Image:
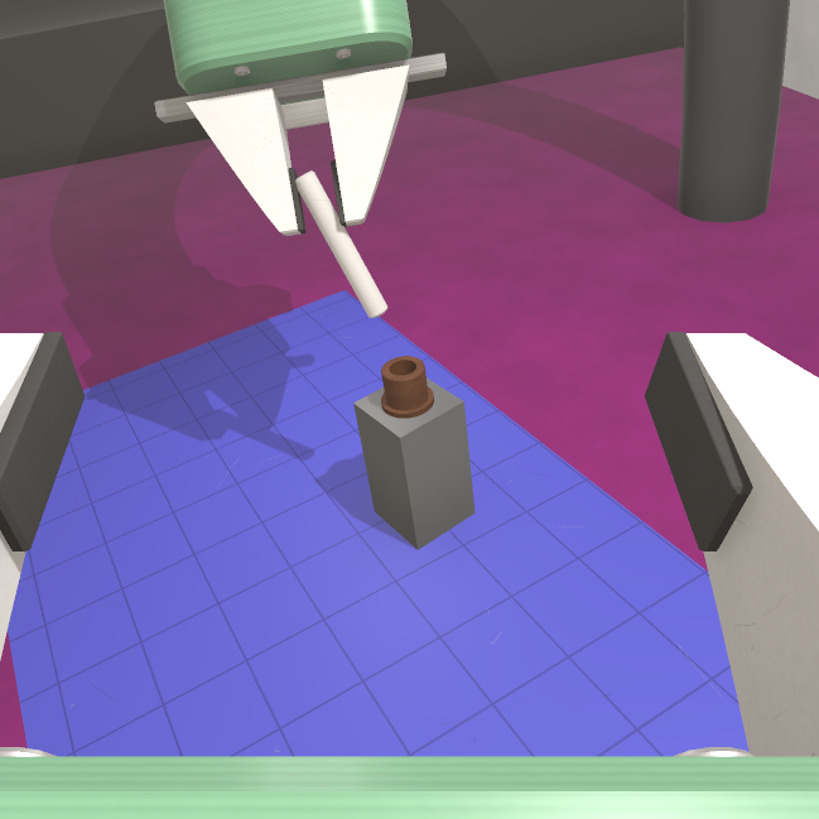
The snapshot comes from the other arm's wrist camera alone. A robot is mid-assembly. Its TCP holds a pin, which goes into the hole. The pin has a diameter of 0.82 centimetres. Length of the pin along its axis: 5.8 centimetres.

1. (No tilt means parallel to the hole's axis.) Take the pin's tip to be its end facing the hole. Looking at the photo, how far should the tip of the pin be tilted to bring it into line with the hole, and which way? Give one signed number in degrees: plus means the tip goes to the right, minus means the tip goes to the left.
-19°

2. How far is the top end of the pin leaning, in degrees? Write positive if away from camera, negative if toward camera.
+15°

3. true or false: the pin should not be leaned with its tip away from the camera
false

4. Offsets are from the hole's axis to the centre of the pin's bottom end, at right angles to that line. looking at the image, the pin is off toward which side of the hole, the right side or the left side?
the left side

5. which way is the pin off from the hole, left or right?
left

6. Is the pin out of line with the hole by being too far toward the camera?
No

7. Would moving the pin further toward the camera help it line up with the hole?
Yes
